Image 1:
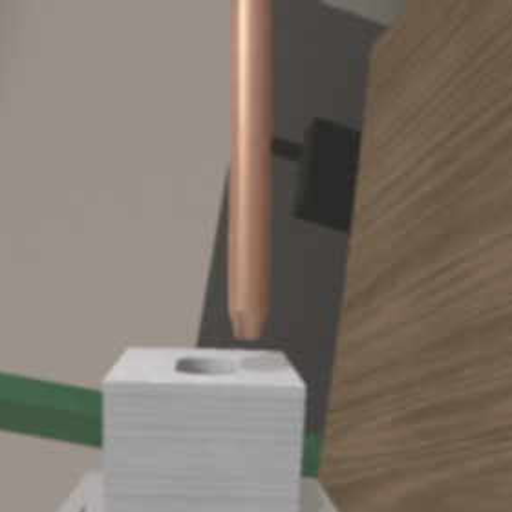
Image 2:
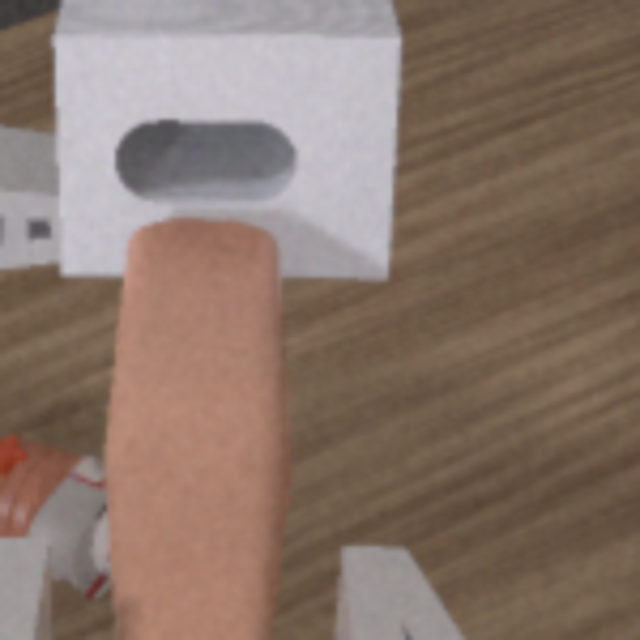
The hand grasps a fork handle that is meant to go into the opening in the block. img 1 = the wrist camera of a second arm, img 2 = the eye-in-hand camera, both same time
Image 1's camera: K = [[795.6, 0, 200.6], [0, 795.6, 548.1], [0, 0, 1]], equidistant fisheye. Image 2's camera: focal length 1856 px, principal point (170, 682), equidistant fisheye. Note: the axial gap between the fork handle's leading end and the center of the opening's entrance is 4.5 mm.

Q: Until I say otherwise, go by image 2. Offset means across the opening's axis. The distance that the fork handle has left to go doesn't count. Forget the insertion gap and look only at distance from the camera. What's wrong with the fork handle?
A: Too far from the camera.
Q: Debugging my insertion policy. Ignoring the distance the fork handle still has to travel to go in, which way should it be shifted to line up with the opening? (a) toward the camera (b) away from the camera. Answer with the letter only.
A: a
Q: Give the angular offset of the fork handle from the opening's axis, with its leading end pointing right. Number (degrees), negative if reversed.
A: 0
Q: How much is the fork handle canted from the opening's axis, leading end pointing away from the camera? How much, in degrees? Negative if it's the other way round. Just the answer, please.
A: 1
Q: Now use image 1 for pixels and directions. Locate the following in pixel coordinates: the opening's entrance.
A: (206, 365)
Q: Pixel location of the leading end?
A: (247, 335)
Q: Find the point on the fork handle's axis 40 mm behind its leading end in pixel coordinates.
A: (250, 57)
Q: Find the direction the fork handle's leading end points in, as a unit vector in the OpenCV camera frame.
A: [-0.01, 0.93, 0.37]
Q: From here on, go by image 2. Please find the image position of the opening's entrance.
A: (205, 162)
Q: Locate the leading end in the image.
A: (203, 233)
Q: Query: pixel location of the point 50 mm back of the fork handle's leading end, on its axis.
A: (196, 513)
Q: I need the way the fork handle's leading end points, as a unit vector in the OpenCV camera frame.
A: [0.03, -0.61, 0.79]
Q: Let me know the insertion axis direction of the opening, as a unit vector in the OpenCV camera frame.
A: [0.03, -0.63, 0.78]
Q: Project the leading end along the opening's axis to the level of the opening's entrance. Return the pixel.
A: (203, 214)
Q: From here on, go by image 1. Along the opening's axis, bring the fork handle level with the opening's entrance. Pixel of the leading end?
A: (245, 366)
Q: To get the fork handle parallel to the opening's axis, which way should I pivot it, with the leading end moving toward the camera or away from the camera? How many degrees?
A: 0 deg
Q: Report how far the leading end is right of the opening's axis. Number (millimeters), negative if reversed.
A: 5.6
